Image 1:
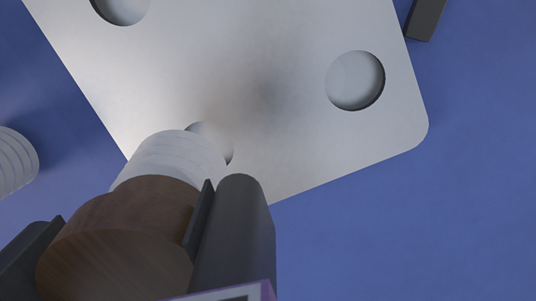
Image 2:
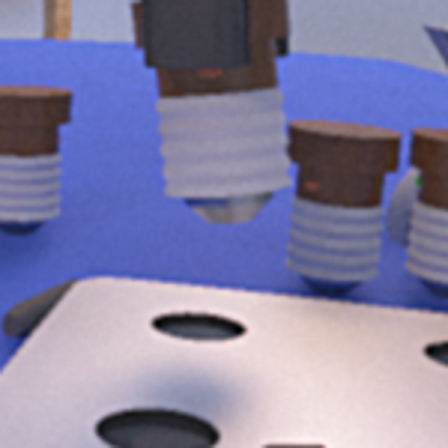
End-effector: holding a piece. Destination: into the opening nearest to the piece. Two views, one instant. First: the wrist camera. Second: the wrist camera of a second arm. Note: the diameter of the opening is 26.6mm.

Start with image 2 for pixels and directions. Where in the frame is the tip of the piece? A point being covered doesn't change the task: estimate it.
(230, 219)
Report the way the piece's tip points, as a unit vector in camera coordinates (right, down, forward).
[0.12, 0.95, 0.28]
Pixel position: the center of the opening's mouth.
(198, 326)
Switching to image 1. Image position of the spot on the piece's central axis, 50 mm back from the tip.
(143, 264)
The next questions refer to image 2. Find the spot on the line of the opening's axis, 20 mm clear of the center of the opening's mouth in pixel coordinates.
(204, 254)
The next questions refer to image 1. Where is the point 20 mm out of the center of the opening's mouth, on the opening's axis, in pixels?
(196, 163)
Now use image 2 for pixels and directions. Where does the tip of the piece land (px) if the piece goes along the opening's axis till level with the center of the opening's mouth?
(221, 331)
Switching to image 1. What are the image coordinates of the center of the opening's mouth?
(206, 147)
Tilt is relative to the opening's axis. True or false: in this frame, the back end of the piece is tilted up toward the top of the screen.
False
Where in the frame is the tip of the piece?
(186, 158)
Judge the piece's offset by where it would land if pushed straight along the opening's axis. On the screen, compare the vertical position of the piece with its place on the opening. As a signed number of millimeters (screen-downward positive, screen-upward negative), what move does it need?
+6.7 mm
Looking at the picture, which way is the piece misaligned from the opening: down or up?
Up
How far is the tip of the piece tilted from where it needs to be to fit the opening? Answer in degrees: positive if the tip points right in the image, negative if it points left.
-2°
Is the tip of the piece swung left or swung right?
It's swung left.
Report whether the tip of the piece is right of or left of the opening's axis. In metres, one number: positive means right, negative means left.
-0.0009
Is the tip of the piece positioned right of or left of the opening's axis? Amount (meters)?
Left, 0.0009 m
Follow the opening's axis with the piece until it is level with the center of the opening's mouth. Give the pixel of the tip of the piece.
(203, 134)
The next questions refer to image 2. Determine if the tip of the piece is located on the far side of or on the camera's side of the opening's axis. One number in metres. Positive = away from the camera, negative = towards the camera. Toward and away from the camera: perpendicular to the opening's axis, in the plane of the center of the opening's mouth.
-0.0025
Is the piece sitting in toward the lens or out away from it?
in
